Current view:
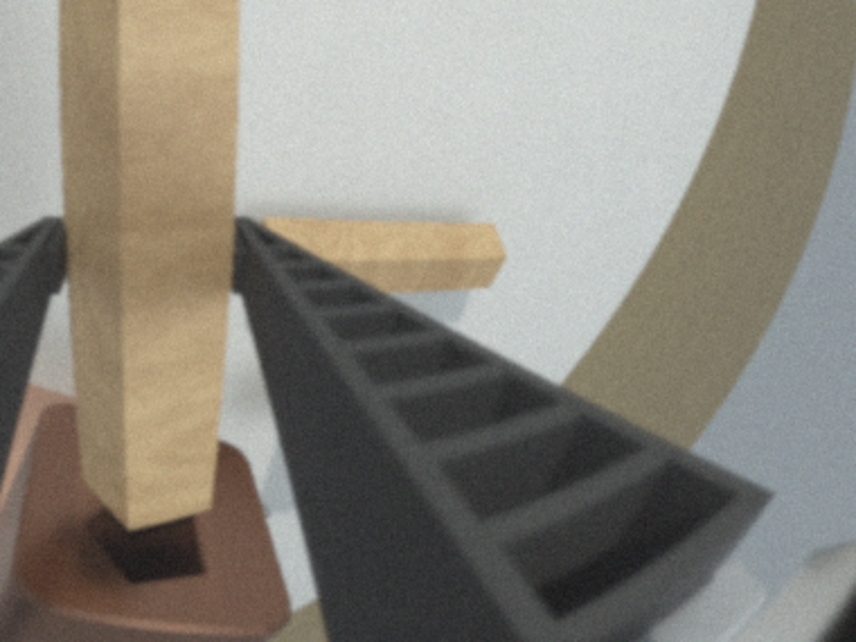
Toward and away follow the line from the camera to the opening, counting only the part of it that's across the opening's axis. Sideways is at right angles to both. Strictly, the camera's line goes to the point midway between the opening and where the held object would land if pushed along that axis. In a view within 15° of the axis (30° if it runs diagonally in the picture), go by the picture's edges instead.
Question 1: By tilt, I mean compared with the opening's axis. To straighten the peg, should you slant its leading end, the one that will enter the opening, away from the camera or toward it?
toward

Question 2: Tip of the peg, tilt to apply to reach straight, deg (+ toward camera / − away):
10°

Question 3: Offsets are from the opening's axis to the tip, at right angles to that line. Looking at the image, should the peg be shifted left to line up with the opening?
No

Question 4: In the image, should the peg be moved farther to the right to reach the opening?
Yes

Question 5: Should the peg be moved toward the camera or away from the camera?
toward the camera

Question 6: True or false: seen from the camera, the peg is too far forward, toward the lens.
False

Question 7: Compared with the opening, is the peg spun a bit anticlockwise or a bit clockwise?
clockwise

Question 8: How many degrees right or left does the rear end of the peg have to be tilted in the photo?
19° right.

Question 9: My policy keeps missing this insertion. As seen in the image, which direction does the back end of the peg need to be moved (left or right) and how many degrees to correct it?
Right, 19 degrees

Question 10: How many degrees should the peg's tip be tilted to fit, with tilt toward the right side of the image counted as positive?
-19°
